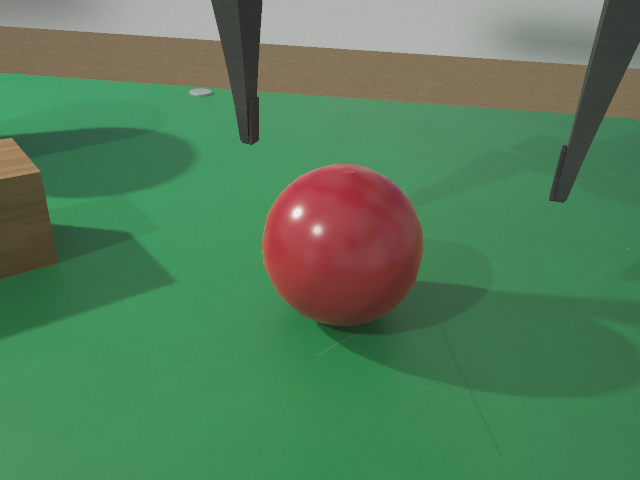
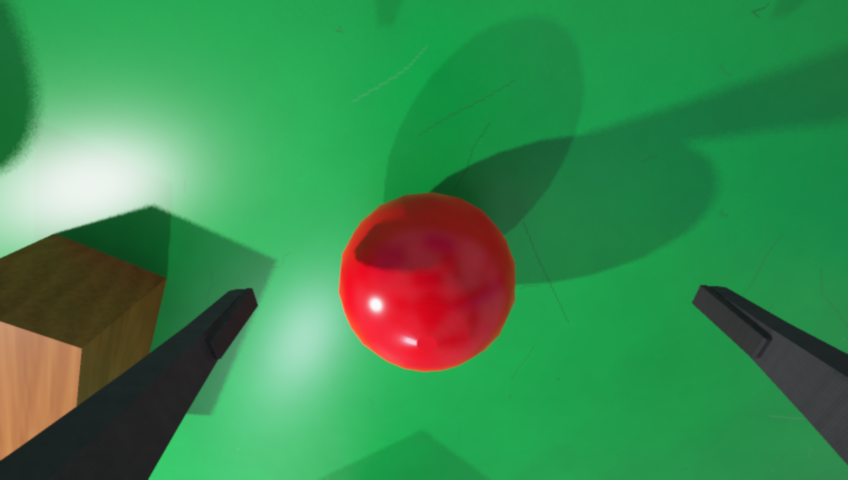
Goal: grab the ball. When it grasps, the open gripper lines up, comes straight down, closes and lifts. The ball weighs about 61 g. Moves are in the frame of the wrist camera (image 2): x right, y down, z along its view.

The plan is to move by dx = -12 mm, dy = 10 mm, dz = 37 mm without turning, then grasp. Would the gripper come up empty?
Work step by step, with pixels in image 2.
Open fingertips: (275, 306) and (575, 304)
Their height above the table: 28 mm
Way in: clear.
The fingers overlap it by 28 mm from their tips.
Width at the pads: 54 mm
Once gripped, the pads press on it about 20° from head-on.
Weight: about 61 g
Center of mass: (427, 278), 12 mm horizontally from the middle of where it's gripped
The pads can hold that.
Answer: No.

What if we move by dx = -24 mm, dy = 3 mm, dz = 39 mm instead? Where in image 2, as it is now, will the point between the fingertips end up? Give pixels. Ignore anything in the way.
(391, 284)

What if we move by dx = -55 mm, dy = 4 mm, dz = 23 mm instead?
(286, 294)
